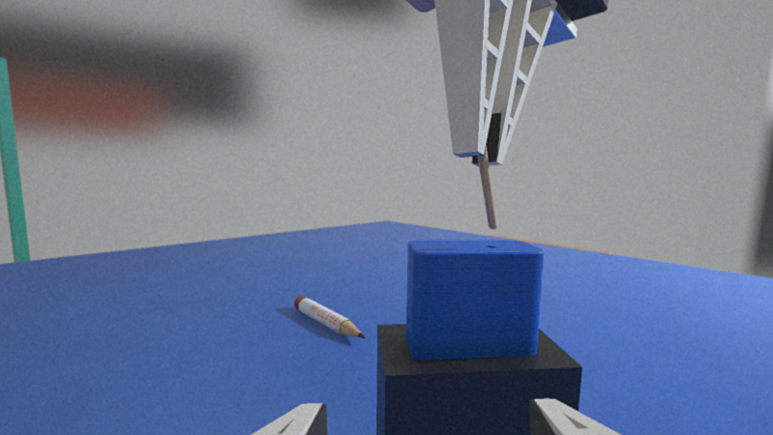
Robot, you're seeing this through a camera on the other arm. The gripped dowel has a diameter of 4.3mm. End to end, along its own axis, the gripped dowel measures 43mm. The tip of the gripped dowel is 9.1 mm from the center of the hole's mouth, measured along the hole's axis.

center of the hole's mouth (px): [491, 246]
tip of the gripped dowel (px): [493, 228]
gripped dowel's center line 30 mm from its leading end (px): [484, 167]
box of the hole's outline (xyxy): [485, 245, 496, 247]
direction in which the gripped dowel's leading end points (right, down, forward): [0.21, 0.88, 0.42]
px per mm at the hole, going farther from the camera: 0.4
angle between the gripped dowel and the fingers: 36°
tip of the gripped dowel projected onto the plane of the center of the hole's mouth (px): [492, 248]
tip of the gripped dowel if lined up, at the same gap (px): [492, 227]
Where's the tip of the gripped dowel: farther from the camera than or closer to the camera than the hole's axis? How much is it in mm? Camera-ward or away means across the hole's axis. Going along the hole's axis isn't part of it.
Can't tell exactly from this view: somewhere between 8.0 mm closer and 3.0 mm farther. I'd look again from closer, or from another side.
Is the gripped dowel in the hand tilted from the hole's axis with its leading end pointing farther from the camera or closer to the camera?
farther
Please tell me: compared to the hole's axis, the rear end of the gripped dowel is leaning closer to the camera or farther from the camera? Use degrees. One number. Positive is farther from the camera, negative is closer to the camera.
-18
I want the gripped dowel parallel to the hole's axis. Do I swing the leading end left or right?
left
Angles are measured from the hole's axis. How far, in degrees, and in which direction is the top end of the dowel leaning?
11° to the left
